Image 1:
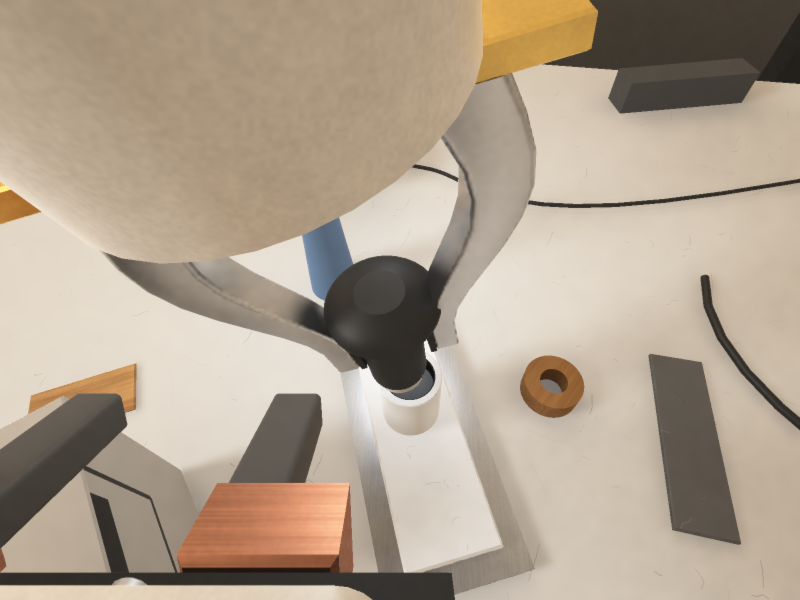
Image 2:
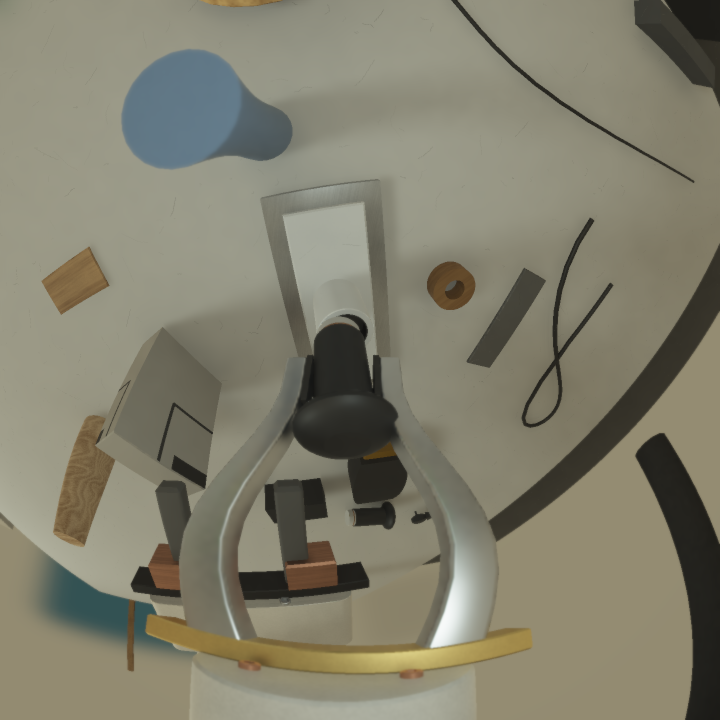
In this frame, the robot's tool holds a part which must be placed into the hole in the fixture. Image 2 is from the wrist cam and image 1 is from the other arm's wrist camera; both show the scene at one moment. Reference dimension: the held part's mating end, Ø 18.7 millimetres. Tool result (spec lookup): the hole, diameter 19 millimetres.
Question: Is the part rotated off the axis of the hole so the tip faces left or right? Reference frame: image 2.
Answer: Right
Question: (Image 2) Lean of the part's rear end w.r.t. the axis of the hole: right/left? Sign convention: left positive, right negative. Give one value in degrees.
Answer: 5
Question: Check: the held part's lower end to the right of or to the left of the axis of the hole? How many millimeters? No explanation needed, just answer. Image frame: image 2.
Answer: 3.1 mm left
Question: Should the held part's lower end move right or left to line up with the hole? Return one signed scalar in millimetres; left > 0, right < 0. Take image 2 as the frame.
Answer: -3.1
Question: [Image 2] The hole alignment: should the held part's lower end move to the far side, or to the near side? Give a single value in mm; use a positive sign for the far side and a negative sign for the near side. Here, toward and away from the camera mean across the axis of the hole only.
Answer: 2.4
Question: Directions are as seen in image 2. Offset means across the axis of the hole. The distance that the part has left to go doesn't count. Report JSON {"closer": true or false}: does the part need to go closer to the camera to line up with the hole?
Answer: {"closer": false}
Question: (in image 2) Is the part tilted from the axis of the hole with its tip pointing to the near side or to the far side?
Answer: Near side
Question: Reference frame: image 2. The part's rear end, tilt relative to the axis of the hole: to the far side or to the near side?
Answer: Far side
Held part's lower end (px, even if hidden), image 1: [400, 370]
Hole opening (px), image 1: [409, 375]
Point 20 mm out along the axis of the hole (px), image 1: [408, 350]
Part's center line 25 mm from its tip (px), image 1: [392, 342]
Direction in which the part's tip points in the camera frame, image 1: [0.11, 0.53, 0.84]
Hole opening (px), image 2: [345, 333]
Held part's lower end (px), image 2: [338, 333]
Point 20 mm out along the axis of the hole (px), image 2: [353, 361]
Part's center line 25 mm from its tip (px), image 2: [341, 374]
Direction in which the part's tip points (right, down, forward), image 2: [-0.10, -0.68, 0.73]
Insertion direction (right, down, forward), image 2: [-0.18, -0.62, 0.76]
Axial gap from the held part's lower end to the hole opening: 1.9 mm
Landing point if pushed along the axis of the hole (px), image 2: [337, 331]
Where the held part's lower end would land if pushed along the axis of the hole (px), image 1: [400, 373]
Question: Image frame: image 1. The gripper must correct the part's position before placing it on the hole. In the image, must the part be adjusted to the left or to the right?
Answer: To the right
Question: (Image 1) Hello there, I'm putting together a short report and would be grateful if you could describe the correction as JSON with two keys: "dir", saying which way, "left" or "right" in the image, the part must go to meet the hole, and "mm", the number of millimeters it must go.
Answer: {"dir": "right", "mm": 3.6}
